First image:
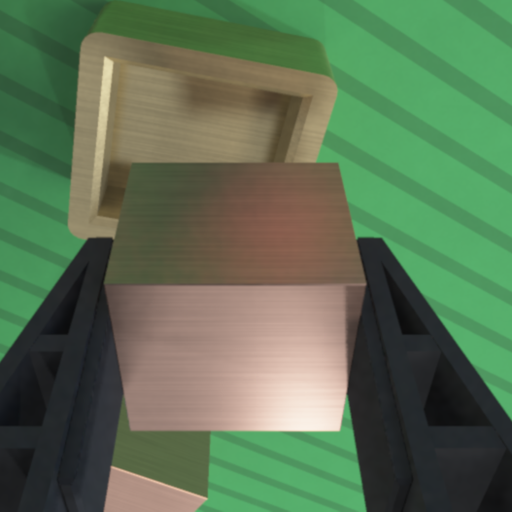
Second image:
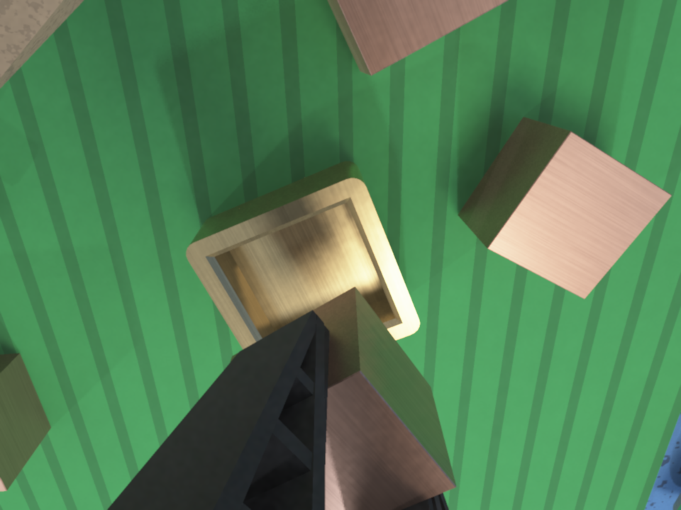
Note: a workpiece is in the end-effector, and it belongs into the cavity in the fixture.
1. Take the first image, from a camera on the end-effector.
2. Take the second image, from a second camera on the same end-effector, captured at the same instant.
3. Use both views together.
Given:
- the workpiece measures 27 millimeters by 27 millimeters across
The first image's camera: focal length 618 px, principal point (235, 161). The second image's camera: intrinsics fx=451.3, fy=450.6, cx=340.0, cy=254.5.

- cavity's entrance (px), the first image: (193, 164)
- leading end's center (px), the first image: (235, 238)
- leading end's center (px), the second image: (333, 371)
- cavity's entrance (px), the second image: (308, 291)
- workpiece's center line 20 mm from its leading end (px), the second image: (332, 461)
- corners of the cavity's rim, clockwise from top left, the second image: (213, 259), (347, 204), (396, 321), (276, 365)
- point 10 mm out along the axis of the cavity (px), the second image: (308, 314)
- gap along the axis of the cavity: 0.0212 m
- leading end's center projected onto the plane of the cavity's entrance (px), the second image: (329, 312)
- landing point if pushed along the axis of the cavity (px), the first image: (236, 160)
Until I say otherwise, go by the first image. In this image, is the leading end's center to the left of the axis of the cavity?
no
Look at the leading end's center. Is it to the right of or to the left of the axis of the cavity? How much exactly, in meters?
right, 0.0073 m
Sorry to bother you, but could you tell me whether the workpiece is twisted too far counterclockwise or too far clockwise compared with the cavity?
Counterclockwise
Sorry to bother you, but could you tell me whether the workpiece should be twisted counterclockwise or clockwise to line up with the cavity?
Clockwise
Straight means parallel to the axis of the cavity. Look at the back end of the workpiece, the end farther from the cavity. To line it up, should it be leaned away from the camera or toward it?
Toward it
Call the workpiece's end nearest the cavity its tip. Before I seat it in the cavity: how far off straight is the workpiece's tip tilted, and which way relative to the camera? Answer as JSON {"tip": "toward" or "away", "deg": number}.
{"tip": "toward", "deg": 4}
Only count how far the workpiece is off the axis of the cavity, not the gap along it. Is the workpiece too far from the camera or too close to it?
Too close to the camera, by 1.3 mm.
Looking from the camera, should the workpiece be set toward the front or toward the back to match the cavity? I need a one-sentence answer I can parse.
It should be set toward the back.
